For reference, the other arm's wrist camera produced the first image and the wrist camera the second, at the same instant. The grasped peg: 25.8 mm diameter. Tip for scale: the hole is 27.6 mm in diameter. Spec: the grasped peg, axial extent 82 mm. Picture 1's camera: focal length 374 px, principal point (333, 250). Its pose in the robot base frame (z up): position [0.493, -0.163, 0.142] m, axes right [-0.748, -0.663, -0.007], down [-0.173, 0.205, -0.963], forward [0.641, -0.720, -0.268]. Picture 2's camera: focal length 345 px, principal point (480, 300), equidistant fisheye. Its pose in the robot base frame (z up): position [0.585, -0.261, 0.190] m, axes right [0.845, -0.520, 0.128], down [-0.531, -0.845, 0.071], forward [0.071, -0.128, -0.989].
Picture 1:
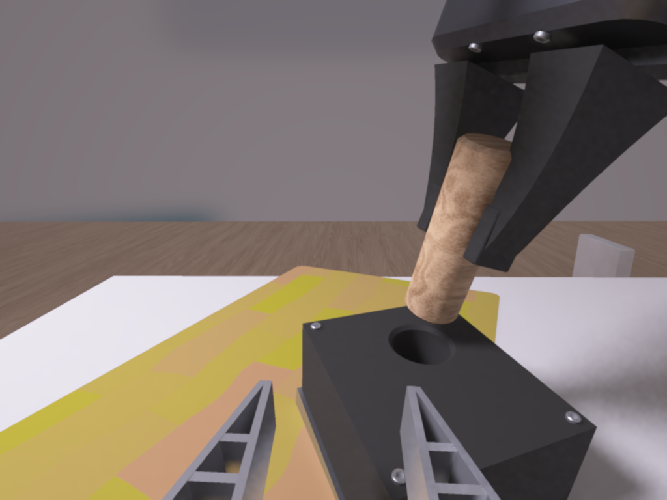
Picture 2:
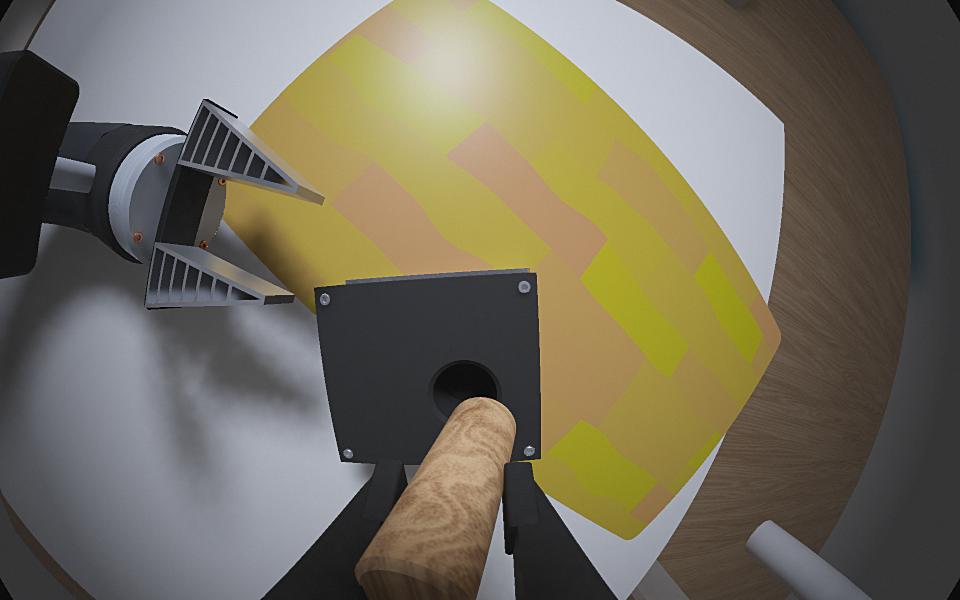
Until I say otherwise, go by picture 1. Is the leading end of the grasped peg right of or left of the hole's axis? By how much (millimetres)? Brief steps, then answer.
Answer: Tip at (430, 308), hole at (421, 342)
Gap along the axis ≈ 13.4 mm
Pushed straight in, it lands at (426, 331)
Its miss has a component of 3.2 px right
Scale that way ≈ 2.12 px/mm
Offset = 3.2 / 2.12 = 1.5 mm
=> Right, 1.5 mm
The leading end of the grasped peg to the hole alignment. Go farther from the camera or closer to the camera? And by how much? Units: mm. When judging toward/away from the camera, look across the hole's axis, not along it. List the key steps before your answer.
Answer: Picture 1: tip at (430, 308), hole at (421, 342)
Picture 2: tip at (483, 424), hole at (464, 395)
Let g be the gap along the axis, d the offset away from picture 1's camera, and s the offset to the right in picture 1
s ≈ 1.5 mm
In picture 1 it looks 17.1 mm out along the axis: 0.82 g + 0.57 d = 17.1
In picture 2 it looks 8.8 mm across the axis (right is positive): 0.89 d - 0.46 s = 8.8
Solving: g = 13.4 mm, d = 10.7 mm
=> Closer, 10.7 mm
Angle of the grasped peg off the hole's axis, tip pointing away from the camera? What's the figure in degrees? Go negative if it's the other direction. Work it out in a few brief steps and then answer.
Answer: If it were straight, the grasped peg would be seen about 60° from end-on
It's seen about 54° from end-on
Its tail end leans 60 - 54 = 6° closer to the camera, so its tip points farther from the camera
=> 6
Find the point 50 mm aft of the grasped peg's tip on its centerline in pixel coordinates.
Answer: (464, 218)
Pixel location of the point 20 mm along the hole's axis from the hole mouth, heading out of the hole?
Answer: (427, 306)
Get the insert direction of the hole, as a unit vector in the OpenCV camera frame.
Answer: [-0.04, 0.92, 0.38]
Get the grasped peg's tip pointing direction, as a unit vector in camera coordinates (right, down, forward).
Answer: [-0.15, 0.84, 0.53]
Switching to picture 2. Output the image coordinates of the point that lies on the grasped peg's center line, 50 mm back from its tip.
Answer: (449, 508)
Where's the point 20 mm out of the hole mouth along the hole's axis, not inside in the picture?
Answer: (462, 414)
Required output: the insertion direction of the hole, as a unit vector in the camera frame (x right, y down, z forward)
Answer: [0.00, -0.08, 1.00]
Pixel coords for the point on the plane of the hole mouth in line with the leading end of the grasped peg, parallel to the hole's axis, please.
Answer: (483, 411)
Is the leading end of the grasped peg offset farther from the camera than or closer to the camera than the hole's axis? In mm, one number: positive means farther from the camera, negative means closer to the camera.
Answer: 6.9
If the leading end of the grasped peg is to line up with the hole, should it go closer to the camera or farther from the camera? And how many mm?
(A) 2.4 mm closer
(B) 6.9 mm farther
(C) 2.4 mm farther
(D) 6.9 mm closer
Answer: D
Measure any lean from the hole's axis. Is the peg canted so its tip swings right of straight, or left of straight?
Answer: Right
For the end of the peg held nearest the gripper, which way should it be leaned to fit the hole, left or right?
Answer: right
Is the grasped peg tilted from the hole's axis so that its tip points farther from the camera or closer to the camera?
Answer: Closer
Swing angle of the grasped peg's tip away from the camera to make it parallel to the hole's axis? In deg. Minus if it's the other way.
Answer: 4
